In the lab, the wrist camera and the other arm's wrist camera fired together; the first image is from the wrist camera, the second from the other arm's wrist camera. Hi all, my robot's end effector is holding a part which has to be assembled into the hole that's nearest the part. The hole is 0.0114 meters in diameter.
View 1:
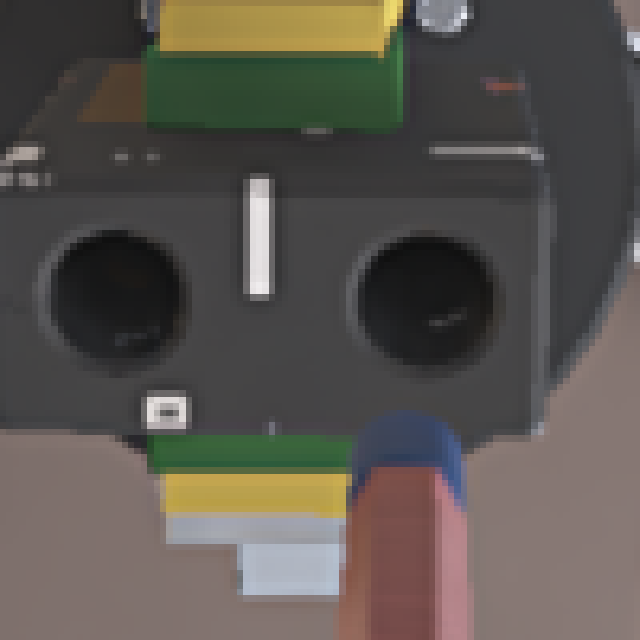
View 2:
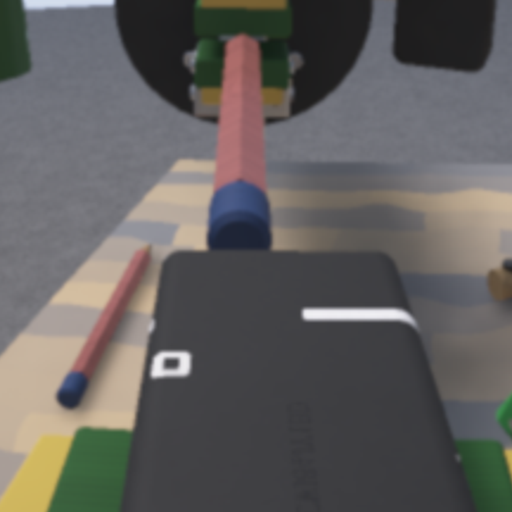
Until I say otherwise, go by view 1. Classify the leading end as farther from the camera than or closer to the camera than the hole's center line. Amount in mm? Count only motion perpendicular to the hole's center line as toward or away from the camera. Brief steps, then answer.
View 1: leading end at [405, 460], hole at [424, 303]
View 2: leading end at [239, 244], hole at [286, 340]
Let g be the gap along the axis, d the offset away from view 1's camera, and s the offset to the right in view 1
s ≈ -1.4 mm
In view 1 it looks 11.4 mm out along the axis: 0.26 g + 0.96 d + 0.01 s = 11.4
In view 2 it looks 12.3 mm out along the axis: 0.5 g + 0.09 d + 0.86 s = 12.3
Solving: g = 26.1 mm, d = 4.8 mm
So: 4.8 mm farther
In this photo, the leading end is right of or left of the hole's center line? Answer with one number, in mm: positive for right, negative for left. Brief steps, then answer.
Leading end at [405, 460], hole at [424, 303]
Gap along the axis ≈ 26.0 mm
Pushed straight in, it lands at [407, 358]
Its miss has a component of 17.3 px left
Scale that way ≈ 12.13 px/mm
Offset = 17.3 / 12.13 = 1.4 mm
So: -1.4
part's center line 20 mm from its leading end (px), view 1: [404, 558]
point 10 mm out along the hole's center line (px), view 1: [425, 337]
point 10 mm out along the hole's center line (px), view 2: [282, 294]
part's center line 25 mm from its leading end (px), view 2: [240, 174]
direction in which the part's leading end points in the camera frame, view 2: [0.05, 0.34, -0.94]
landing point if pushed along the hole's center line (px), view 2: [238, 352]
